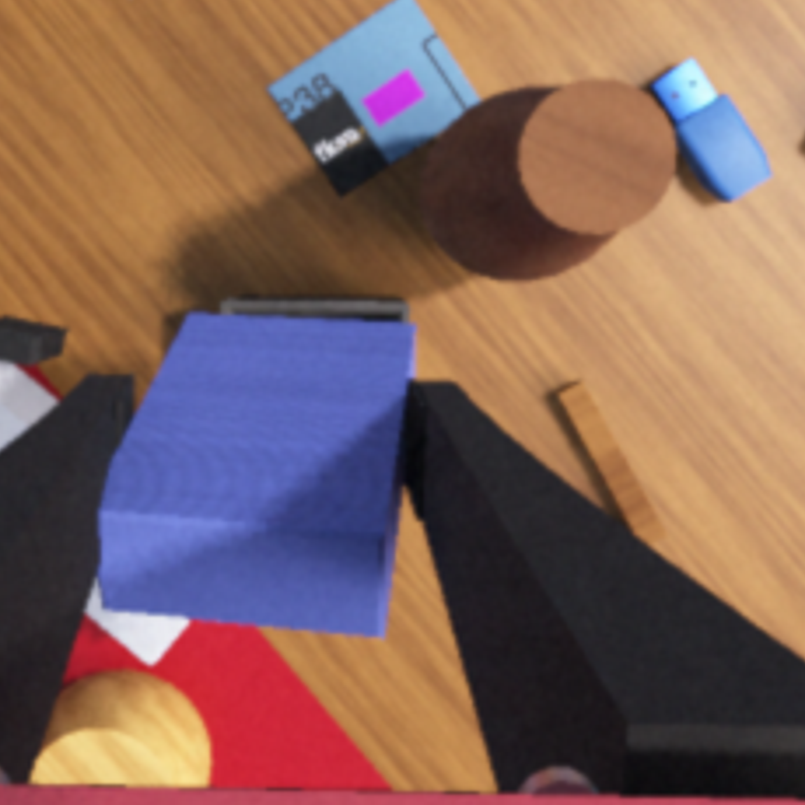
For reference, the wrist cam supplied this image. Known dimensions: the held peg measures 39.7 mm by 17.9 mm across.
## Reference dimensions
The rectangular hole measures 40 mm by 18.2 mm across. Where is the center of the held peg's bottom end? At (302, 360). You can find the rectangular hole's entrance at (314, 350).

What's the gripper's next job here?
Swing the held peg's back end 7° right and 25° up in the image, pivoting on its leading end. Shift the held peg 0.6 mm left and 4.4 mm down in the image. Then slide it straight in.

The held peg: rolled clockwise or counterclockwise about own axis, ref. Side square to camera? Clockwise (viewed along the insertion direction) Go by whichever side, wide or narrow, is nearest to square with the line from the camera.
Counterclockwise

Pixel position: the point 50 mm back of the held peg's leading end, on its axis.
(245, 542)

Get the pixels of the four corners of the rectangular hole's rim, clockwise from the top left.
(231, 311), (398, 313), (397, 389), (231, 386)

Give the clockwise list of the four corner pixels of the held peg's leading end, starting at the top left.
(195, 315), (411, 325), (410, 405), (202, 392)

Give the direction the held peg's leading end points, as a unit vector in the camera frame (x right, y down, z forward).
[0.18, -0.48, 0.86]

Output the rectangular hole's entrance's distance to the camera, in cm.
26.6 cm

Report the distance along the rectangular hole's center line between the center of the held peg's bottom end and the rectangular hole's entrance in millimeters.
Hard to tell when looking along the axis: roughly 63 to 91 mm. A look from the side would settle it.

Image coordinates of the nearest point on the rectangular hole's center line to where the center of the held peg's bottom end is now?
(299, 384)

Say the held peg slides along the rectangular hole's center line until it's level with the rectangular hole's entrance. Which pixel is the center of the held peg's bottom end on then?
(316, 332)

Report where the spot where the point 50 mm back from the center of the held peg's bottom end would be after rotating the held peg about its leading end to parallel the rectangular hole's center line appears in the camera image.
(284, 396)

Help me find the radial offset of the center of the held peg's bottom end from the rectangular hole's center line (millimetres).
4.4 mm
